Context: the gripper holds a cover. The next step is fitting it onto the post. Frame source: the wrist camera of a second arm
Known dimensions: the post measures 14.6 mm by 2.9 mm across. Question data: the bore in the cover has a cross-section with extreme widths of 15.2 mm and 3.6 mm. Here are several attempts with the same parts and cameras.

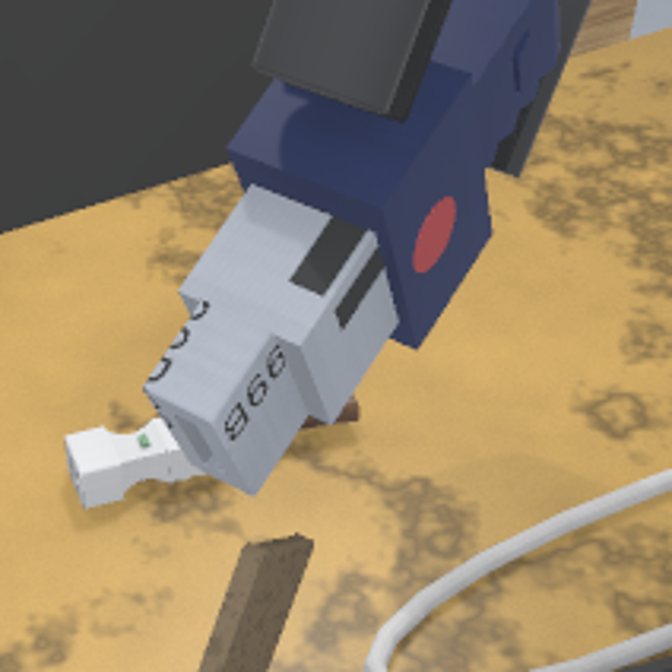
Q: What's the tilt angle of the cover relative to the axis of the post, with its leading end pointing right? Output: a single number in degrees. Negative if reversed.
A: -13
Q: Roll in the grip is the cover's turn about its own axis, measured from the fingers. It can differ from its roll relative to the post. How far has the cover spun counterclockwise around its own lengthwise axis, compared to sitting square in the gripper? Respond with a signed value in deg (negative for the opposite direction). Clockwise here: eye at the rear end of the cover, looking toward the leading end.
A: -1
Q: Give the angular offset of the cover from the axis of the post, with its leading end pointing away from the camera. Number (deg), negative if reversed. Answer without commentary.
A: -27
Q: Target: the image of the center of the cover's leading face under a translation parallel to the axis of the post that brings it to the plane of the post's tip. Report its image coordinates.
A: (182, 496)

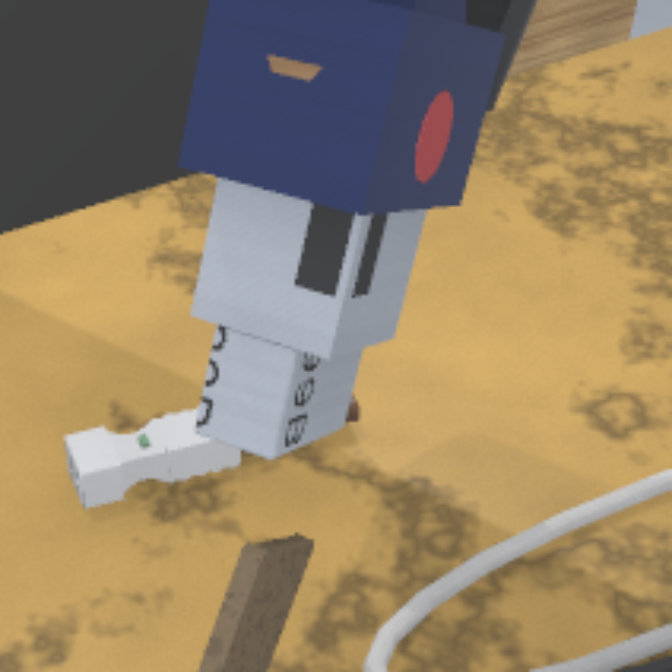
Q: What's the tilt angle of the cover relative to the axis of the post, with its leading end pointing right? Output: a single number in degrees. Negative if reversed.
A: 6
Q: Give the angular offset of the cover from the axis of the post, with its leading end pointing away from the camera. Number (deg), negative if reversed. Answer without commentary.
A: 6
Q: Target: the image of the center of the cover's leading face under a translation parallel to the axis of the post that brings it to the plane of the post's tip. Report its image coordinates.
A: (241, 515)

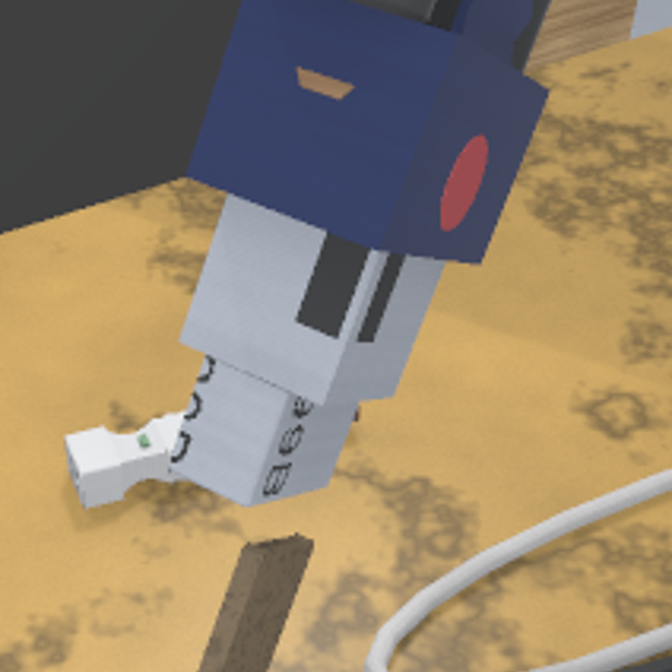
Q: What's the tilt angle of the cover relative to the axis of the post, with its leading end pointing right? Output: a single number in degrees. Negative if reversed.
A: 0
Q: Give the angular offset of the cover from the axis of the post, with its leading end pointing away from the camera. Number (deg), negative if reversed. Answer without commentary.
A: 2
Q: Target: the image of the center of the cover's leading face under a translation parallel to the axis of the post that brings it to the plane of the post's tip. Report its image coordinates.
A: (227, 543)

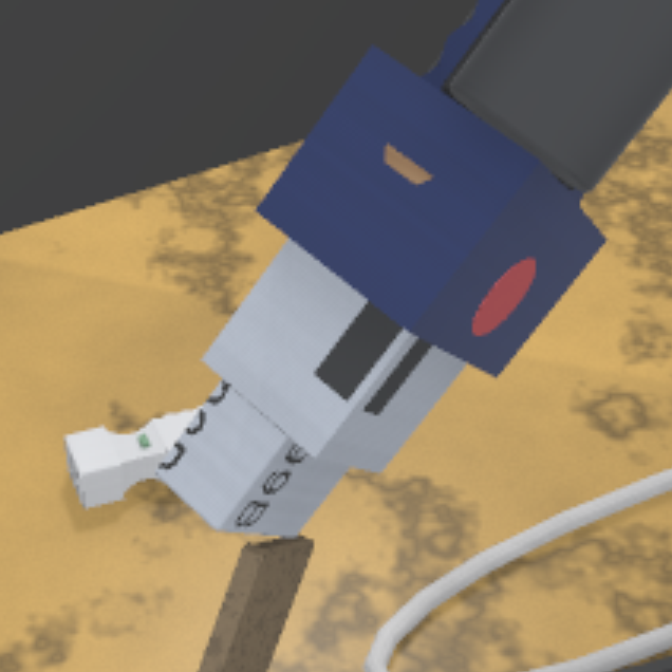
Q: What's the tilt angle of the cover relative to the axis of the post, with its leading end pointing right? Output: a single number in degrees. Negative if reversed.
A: -17
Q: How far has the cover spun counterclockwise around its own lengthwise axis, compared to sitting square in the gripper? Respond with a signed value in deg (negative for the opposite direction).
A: -30
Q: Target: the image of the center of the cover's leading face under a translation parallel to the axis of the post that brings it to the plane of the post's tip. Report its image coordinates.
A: (219, 529)
